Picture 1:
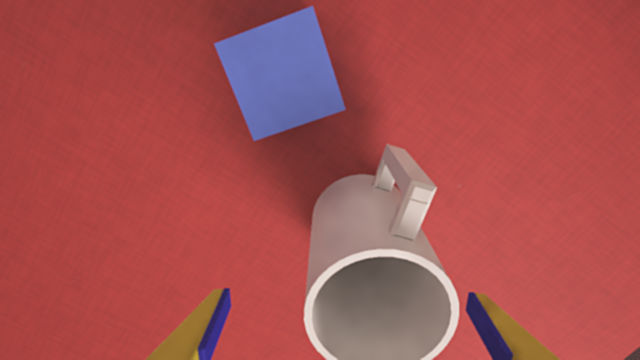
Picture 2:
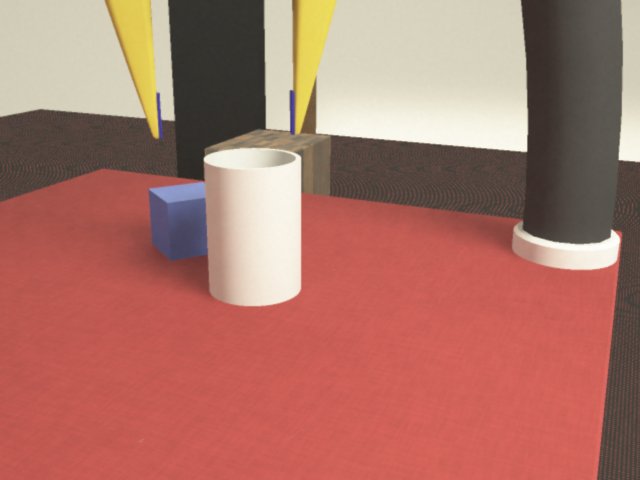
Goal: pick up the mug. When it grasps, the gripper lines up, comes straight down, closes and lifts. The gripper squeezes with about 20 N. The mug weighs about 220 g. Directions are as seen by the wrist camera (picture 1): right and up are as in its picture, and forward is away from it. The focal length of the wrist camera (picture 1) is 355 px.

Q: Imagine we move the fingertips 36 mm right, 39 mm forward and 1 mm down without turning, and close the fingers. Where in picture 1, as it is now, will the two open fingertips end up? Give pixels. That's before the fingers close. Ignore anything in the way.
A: (319, 273) and (505, 276)

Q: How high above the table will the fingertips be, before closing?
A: 79 mm

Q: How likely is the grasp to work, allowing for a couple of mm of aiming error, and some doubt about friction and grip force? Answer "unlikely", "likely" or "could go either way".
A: unlikely
